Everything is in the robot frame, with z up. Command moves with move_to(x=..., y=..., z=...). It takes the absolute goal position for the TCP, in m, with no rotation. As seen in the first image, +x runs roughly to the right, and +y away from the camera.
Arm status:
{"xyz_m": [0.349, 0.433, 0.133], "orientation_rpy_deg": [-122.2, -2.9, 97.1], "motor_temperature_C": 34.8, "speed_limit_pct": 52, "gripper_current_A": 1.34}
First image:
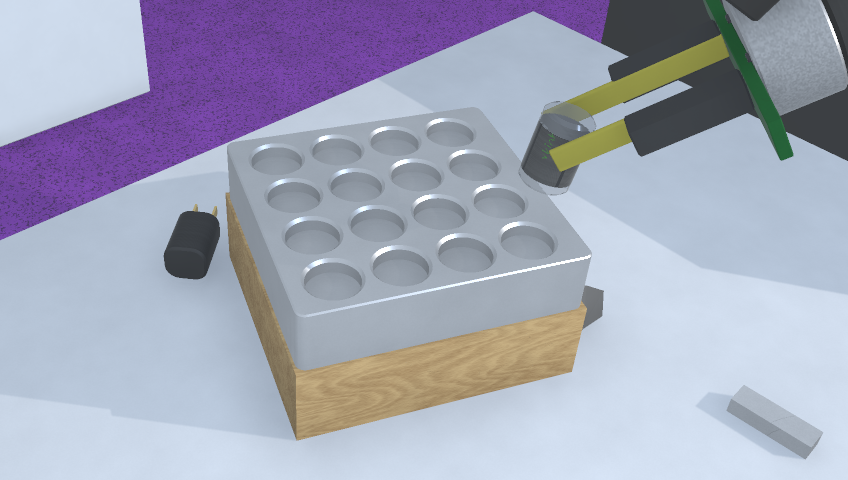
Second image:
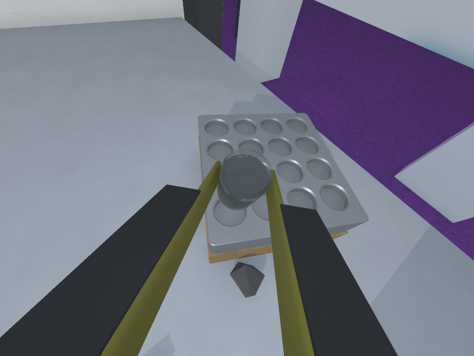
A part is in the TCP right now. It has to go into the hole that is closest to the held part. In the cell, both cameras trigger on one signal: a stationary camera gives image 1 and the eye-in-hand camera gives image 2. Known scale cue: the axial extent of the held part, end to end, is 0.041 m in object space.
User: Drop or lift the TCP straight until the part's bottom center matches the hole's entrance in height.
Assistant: move_to(x=0.349, y=0.433, z=0.096)

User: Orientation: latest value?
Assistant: [-122.2, -2.9, 97.1]
